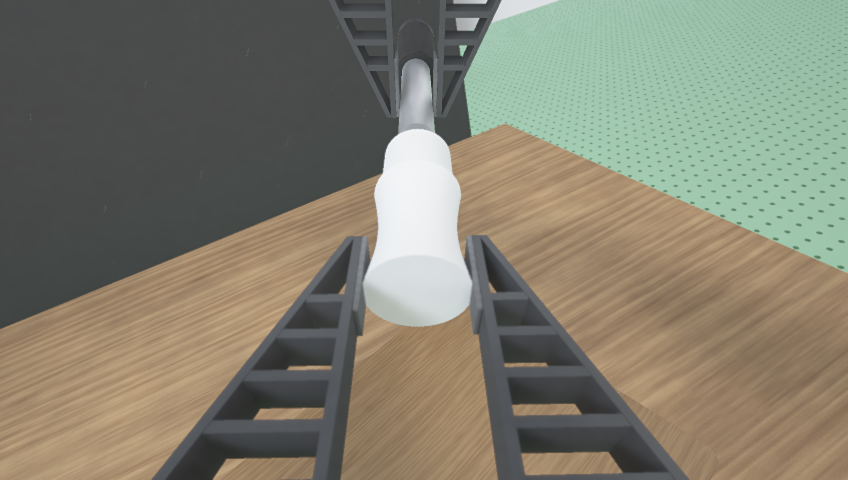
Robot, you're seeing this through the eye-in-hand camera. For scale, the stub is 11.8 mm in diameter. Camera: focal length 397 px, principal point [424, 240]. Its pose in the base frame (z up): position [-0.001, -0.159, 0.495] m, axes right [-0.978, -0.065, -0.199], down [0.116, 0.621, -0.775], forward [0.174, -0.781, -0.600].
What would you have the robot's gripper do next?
It's lined up and straight, so guide it straight on.
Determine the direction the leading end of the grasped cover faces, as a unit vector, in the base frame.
[0.06, -0.99, 0.09]
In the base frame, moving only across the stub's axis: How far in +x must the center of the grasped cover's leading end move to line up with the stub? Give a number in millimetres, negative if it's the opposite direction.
0.3
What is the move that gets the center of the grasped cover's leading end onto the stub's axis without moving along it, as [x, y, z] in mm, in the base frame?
[0.3, 0.0, -0.1]
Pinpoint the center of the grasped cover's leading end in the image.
[417, 158]
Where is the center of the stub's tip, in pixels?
[416, 140]
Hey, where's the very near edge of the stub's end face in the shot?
[416, 123]
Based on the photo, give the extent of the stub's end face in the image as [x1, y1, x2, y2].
[397, 123, 435, 157]
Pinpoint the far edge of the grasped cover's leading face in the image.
[418, 185]
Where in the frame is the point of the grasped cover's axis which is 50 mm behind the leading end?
[417, 291]
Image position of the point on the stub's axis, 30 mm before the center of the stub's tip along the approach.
[417, 198]
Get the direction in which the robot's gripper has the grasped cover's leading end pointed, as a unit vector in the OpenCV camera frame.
[-0.01, -0.68, 0.73]
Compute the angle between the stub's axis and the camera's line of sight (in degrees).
29 deg
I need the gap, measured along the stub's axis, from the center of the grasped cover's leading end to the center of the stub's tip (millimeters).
10.9 mm
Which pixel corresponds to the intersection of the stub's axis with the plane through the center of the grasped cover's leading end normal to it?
[416, 159]
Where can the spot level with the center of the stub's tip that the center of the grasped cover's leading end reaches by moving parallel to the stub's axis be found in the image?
[417, 140]
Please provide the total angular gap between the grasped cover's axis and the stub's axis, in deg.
1 deg
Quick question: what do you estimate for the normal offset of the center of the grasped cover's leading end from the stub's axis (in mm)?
0.3 mm
